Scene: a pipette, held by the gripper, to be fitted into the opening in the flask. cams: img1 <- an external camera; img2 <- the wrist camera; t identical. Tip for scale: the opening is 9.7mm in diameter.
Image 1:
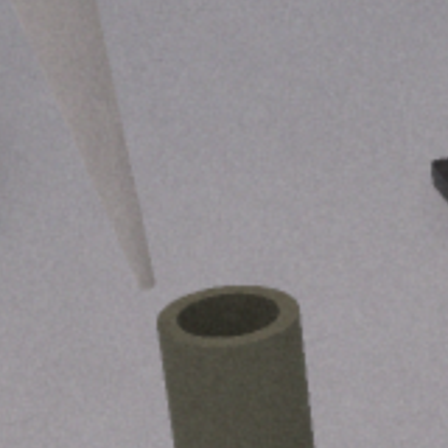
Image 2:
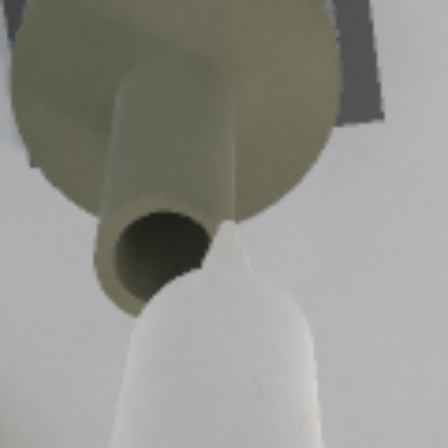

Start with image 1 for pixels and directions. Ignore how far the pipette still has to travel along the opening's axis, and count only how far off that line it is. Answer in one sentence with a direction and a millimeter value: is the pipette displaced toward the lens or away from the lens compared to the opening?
It is displaced 2.3 mm away from the lens.
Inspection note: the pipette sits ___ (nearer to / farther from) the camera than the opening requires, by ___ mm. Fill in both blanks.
Farther from, 2.3 mm
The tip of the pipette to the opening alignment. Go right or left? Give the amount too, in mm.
Right, 7.1 mm
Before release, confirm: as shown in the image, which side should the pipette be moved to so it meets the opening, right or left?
Right
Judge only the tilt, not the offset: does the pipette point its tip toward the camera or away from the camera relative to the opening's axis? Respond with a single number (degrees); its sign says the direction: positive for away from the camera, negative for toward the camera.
7
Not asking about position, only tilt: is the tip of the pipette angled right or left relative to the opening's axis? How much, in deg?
Right, 8 degrees
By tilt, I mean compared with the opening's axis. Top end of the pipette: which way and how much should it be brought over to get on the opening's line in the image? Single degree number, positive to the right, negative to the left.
8°
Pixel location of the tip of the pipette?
[147, 285]
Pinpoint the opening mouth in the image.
[228, 315]
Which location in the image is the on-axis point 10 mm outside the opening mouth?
[215, 215]
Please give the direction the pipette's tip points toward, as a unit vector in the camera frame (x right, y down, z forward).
[0.17, 0.76, 0.62]
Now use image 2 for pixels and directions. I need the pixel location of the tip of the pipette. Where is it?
[227, 228]
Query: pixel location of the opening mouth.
[164, 258]
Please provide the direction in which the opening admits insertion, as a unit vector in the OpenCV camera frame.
[-0.07, -0.22, 0.97]
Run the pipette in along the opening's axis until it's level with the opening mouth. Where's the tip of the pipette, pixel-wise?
[228, 214]
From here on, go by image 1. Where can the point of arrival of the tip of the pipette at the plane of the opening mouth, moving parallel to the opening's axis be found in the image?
[151, 313]
